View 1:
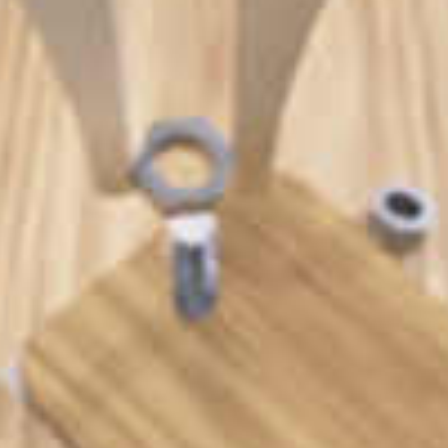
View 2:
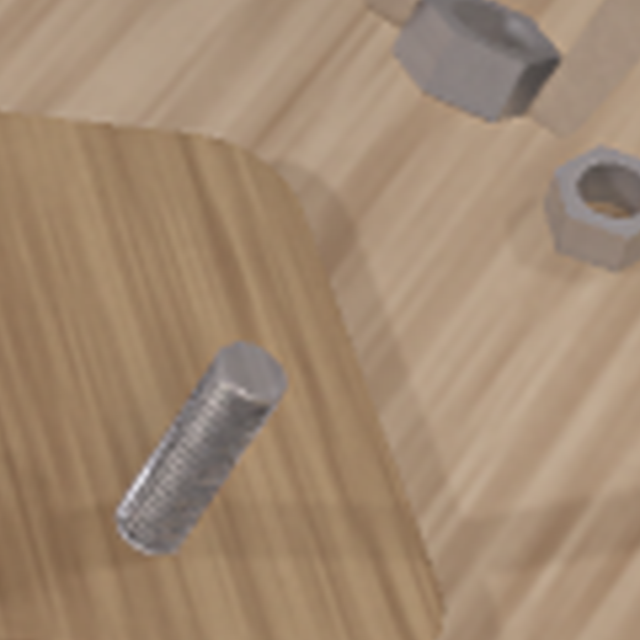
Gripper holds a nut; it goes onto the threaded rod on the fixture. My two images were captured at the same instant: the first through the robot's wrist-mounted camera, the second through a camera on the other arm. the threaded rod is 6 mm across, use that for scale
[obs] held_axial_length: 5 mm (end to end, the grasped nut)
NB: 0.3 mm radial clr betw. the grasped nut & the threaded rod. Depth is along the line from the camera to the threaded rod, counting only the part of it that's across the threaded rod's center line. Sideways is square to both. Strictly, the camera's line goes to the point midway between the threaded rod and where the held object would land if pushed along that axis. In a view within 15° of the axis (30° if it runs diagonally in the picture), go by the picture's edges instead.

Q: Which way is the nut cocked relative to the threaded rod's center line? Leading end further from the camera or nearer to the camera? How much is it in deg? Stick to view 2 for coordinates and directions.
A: 14 degrees nearer
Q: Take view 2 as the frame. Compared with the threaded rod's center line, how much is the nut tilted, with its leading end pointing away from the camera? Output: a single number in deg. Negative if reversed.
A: -14
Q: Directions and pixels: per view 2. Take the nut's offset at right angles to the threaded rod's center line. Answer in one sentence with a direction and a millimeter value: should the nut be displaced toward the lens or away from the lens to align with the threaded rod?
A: It should be displaced 10 mm toward the lens.
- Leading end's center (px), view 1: (180, 176)
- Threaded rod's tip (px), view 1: (190, 225)
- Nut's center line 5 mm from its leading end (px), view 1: (184, 160)
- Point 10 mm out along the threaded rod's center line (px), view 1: (188, 179)
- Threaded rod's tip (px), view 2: (253, 370)
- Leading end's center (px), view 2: (460, 85)
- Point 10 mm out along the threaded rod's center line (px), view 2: (312, 282)
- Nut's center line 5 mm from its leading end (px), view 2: (491, 25)
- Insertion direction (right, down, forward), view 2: [-0.32, 0.61, 0.73]
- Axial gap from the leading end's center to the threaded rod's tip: 0.025 m
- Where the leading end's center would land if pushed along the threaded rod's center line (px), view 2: (309, 309)
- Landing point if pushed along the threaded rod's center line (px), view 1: (185, 290)
